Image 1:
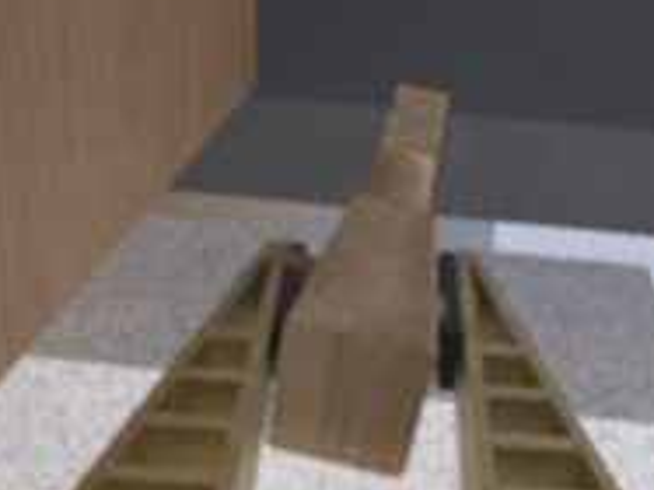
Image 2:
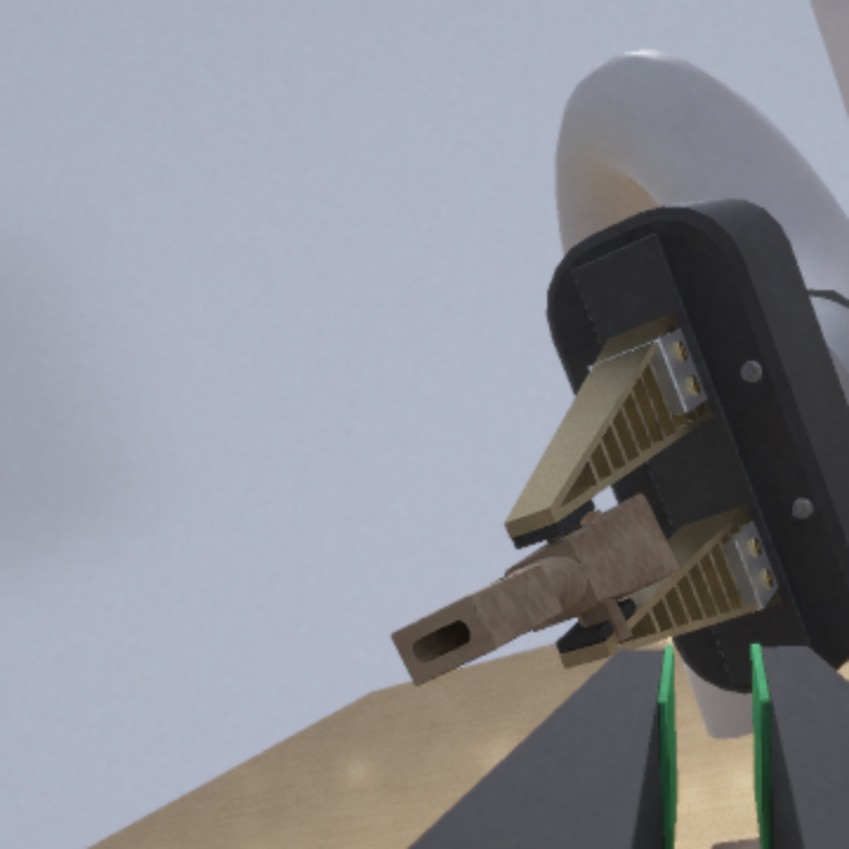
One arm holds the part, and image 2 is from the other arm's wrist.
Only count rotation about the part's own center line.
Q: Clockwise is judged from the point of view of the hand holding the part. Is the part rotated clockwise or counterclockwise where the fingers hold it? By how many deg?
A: clockwise, 7°
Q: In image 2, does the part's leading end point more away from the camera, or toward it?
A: toward
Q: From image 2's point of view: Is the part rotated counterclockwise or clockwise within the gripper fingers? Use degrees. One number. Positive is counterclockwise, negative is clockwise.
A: 7
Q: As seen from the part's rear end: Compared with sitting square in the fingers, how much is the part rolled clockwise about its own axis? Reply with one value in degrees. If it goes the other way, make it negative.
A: 7
